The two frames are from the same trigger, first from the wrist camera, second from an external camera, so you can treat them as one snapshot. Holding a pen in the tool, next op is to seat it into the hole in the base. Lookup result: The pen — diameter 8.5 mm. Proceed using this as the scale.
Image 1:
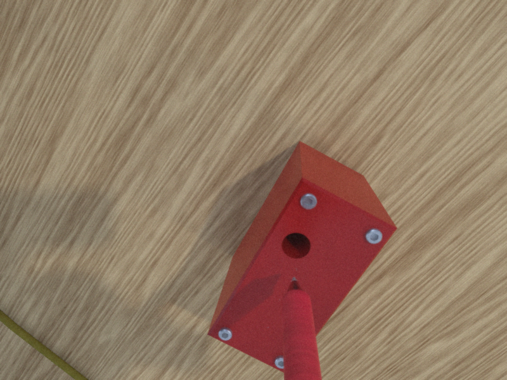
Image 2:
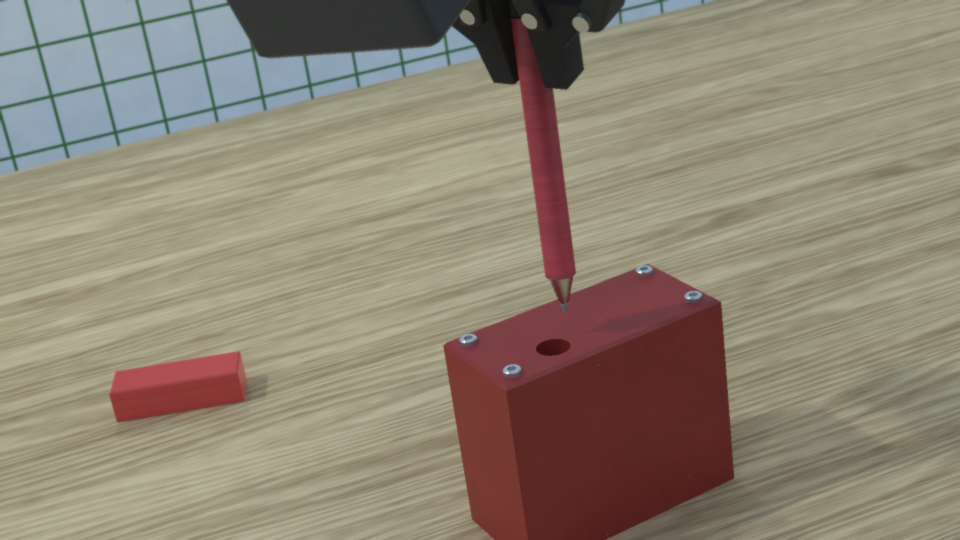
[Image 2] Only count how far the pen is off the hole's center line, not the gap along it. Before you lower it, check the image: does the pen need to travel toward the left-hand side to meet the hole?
Yes
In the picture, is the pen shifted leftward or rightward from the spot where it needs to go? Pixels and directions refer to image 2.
It's shifted rightward.
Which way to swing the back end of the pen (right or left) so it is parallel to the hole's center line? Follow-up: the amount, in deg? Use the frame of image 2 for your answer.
0 deg
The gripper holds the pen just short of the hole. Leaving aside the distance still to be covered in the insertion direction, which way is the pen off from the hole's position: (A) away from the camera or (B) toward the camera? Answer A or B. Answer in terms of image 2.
A
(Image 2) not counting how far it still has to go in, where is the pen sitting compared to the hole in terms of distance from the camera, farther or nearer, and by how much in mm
farther, 6.3 mm
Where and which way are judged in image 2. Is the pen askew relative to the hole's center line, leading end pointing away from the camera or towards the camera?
Towards
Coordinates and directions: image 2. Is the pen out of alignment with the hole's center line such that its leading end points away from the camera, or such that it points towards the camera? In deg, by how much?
6 deg towards
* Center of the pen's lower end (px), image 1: (294, 278)
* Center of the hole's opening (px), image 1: (296, 245)
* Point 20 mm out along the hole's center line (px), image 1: (296, 279)
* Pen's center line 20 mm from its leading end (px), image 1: (298, 324)
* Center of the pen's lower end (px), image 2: (565, 311)
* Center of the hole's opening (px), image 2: (553, 347)
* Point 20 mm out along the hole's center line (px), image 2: (544, 282)
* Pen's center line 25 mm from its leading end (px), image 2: (554, 225)
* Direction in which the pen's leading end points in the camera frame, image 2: [0.14, 0.93, 0.33]
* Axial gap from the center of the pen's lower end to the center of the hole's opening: 7.4 mm
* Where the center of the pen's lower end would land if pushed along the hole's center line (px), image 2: (568, 334)
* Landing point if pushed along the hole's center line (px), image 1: (294, 266)
